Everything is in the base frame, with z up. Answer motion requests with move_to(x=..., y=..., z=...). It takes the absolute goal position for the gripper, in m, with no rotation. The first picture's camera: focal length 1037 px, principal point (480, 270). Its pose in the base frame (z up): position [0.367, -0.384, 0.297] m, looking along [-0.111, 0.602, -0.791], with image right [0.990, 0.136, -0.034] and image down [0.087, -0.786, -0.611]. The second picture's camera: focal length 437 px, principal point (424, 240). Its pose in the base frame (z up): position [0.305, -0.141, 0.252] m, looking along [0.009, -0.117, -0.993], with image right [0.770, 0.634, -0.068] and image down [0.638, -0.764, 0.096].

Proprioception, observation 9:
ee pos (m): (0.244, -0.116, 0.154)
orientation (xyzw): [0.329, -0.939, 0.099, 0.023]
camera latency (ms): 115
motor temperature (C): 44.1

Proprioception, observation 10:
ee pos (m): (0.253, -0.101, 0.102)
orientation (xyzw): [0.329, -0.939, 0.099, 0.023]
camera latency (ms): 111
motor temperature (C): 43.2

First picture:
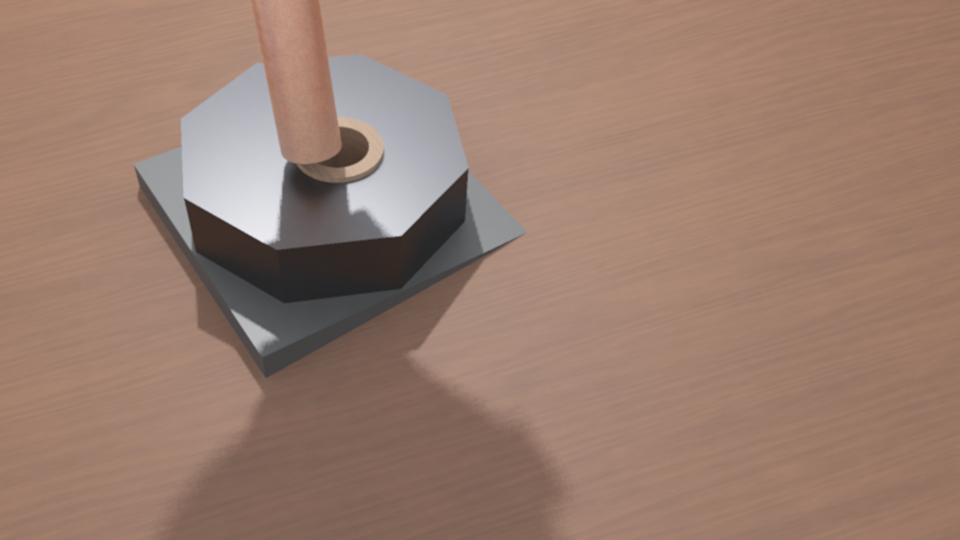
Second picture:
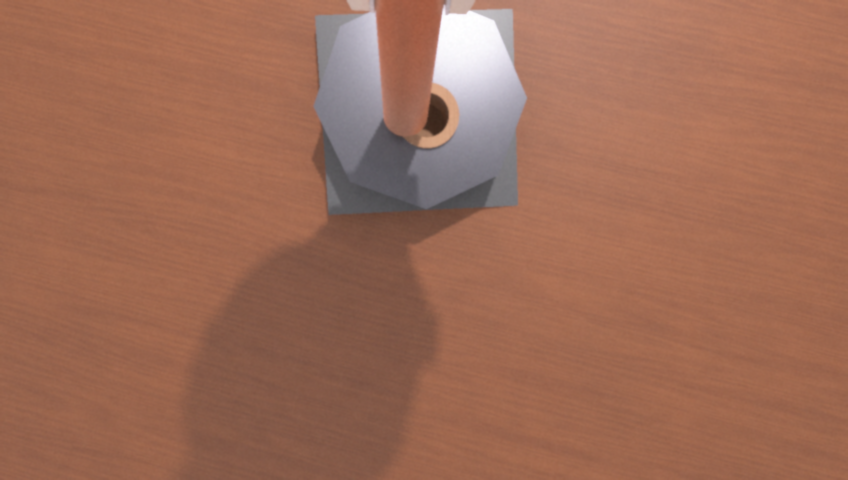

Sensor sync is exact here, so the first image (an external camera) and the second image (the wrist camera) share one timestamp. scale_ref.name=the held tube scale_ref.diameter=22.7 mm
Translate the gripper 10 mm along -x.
move_to(x=0.243, y=-0.101, z=0.102)

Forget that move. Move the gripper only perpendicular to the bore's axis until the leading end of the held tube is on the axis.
move_to(x=0.261, y=-0.093, z=0.101)

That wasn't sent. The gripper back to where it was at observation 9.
move_to(x=0.244, y=-0.116, z=0.154)
